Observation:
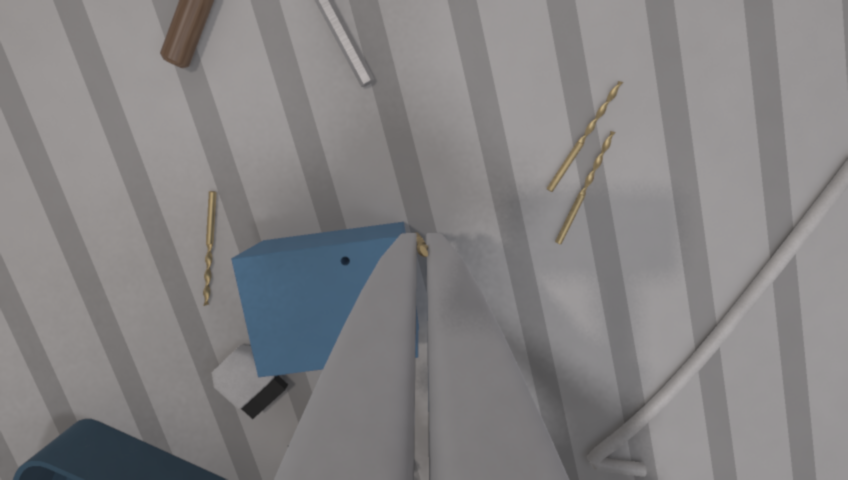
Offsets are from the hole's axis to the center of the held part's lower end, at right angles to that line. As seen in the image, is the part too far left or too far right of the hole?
Too far right
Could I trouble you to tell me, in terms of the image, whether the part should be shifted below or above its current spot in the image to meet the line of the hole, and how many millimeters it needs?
Below, 10 mm
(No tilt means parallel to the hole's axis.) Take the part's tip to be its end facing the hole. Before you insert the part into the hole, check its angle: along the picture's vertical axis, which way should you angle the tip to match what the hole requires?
Up
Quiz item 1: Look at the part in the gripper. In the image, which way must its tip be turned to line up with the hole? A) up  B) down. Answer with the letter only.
A
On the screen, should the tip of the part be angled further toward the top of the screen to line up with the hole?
Yes
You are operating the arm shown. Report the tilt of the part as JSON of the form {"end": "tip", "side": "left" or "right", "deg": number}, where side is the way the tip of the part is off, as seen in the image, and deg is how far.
{"end": "tip", "side": "left", "deg": 3}
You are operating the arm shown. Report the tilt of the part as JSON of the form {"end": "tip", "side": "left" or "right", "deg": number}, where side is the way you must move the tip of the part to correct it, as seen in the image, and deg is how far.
{"end": "tip", "side": "right", "deg": 3}
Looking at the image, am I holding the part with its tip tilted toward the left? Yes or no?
Yes
